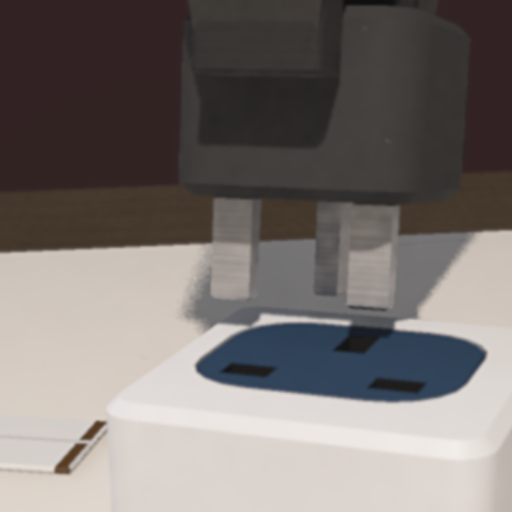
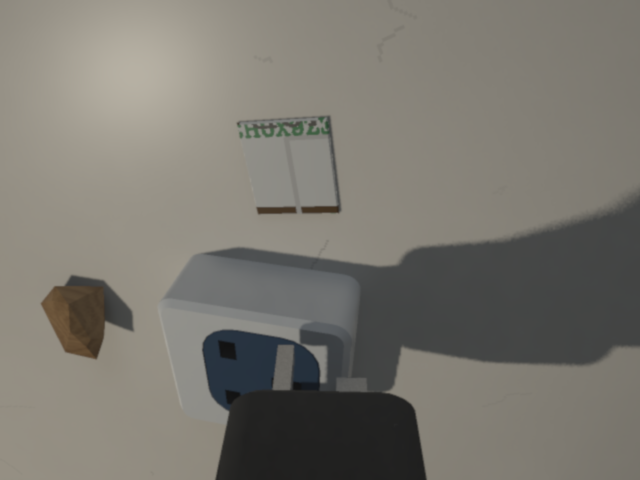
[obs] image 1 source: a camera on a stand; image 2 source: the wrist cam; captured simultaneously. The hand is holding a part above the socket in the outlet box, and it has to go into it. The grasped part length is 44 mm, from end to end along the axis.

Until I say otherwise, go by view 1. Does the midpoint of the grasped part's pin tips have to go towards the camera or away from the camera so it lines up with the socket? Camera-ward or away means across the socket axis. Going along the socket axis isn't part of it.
Towards
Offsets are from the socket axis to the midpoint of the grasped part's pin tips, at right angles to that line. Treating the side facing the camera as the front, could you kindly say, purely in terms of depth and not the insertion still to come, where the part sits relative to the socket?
Behind it
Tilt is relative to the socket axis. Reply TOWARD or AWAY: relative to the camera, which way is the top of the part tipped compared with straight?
AWAY
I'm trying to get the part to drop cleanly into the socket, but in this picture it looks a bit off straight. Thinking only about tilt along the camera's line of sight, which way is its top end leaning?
Away from the camera
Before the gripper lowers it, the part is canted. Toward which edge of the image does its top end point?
Right
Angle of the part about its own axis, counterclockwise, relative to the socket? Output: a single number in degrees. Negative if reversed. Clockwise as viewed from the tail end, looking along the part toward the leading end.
1
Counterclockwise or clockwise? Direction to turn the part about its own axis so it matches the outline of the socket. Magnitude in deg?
Clockwise, 1°
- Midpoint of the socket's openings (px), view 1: (341, 358)
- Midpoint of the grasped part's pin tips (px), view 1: (318, 298)
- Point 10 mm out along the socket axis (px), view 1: (342, 292)
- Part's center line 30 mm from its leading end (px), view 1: (328, 107)
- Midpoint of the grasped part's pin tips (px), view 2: (323, 380)
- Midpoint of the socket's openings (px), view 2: (261, 380)
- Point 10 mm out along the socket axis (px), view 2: (251, 410)
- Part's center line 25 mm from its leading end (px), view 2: (321, 471)
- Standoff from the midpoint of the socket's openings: 3.5 mm
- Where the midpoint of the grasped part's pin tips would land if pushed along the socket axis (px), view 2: (325, 370)
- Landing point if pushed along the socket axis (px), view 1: (318, 319)
